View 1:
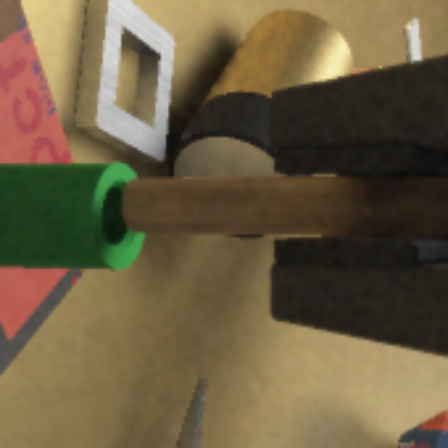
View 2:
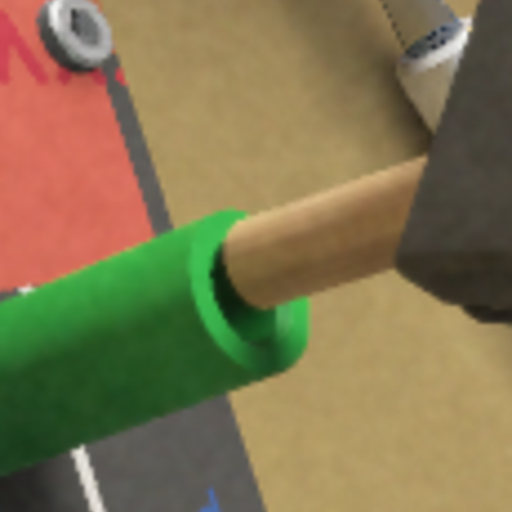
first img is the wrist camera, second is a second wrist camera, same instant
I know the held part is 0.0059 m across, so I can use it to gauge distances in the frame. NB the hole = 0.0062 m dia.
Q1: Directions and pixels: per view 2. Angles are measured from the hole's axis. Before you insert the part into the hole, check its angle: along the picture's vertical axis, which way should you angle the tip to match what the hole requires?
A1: Down
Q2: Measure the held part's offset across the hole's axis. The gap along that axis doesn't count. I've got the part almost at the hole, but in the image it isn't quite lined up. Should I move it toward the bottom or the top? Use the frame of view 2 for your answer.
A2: bottom
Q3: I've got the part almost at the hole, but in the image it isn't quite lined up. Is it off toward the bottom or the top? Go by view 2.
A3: top
